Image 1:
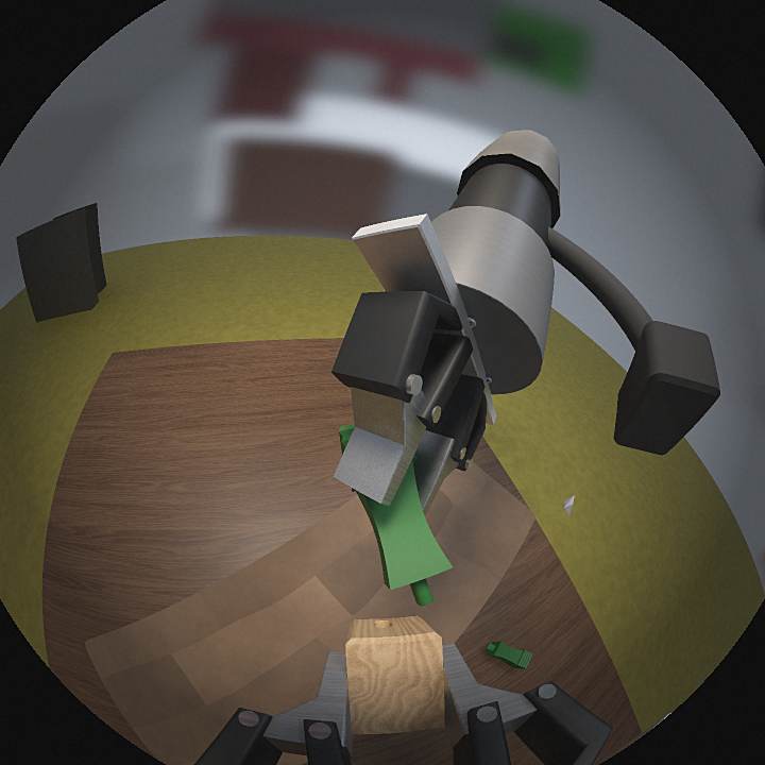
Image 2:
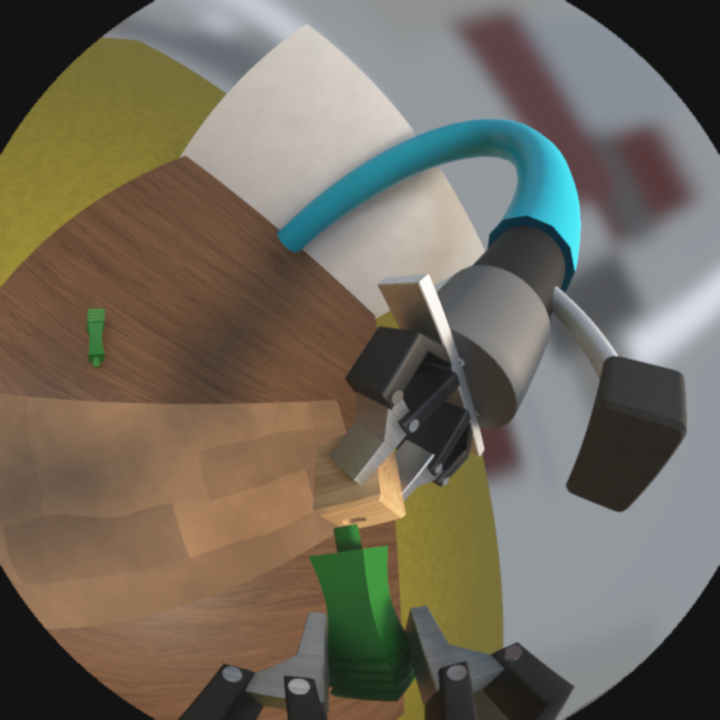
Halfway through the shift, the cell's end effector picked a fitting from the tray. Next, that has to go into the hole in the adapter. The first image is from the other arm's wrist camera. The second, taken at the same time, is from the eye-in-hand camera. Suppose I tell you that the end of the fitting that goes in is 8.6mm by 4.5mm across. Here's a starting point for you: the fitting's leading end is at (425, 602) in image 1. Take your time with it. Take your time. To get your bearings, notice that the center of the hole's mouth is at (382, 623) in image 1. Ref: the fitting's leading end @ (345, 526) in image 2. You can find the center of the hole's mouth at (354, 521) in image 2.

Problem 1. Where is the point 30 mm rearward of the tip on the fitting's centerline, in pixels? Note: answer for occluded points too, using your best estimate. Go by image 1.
(394, 516)
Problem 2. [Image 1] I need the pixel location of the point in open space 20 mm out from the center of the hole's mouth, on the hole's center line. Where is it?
(380, 565)
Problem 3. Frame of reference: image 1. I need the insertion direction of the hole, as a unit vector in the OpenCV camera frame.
[0.04, 0.80, -0.59]
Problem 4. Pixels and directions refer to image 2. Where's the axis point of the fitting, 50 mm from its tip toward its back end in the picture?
(372, 662)
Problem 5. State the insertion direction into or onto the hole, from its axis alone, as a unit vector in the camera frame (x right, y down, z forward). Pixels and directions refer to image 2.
[-0.05, -0.54, 0.84]
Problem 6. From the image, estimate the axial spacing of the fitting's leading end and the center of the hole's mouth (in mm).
6.9 mm
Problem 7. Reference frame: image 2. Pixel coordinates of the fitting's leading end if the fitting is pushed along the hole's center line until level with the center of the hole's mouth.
(344, 508)
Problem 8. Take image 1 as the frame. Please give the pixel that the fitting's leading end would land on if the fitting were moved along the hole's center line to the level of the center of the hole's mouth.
(426, 622)
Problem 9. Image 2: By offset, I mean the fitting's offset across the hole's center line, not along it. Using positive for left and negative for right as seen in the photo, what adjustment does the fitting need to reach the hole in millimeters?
-3.2 mm
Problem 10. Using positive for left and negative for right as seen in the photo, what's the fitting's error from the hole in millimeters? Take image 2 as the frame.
+3.2 mm
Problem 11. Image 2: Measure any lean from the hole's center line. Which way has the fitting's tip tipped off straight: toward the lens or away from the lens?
Toward the lens, by 13°.
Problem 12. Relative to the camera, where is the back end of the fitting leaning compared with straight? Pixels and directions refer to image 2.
Away from the camera
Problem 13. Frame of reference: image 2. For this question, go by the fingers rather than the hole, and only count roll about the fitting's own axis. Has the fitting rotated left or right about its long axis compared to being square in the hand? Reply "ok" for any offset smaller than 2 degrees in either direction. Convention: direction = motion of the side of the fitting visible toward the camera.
Left
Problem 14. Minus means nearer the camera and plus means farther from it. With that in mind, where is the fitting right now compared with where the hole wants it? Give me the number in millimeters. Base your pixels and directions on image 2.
-12.8 mm
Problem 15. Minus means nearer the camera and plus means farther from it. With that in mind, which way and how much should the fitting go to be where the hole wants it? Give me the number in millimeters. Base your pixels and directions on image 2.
+12.8 mm
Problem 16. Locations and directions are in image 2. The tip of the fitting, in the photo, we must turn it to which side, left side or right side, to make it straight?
right
